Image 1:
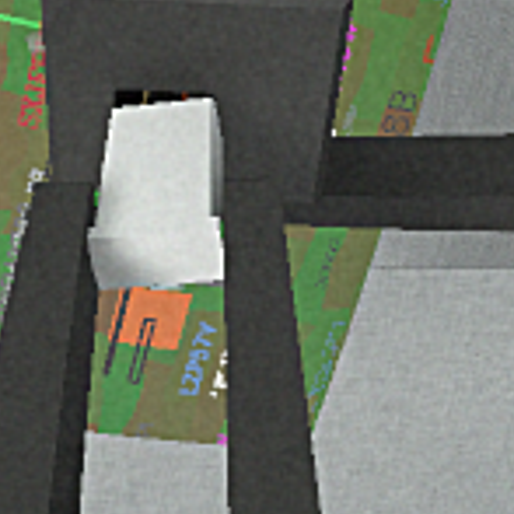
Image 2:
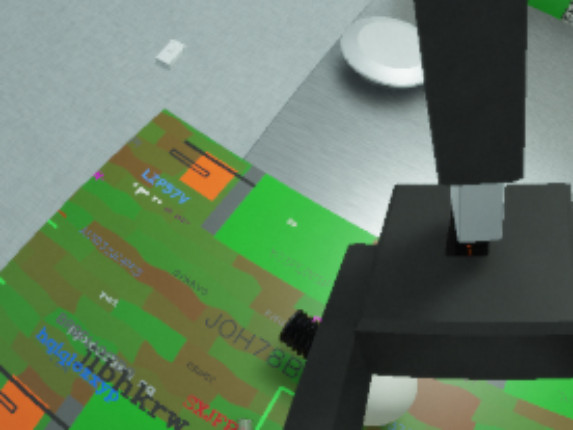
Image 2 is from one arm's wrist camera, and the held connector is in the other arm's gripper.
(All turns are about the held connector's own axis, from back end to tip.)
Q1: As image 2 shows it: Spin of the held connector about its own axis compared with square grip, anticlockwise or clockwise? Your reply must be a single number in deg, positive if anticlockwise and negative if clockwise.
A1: 6
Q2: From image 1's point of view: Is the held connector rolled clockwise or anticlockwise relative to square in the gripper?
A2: Anticlockwise
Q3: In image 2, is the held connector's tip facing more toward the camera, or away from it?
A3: Away
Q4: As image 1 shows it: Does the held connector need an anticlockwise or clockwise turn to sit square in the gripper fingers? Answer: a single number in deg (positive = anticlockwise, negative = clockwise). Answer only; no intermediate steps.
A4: -6
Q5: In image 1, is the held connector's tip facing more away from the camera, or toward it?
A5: Away
